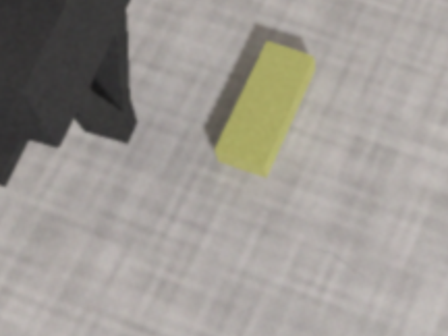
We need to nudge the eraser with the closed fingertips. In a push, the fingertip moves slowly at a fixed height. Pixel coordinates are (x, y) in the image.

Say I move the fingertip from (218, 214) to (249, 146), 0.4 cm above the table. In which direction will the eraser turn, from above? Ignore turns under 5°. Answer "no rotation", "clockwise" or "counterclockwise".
no rotation
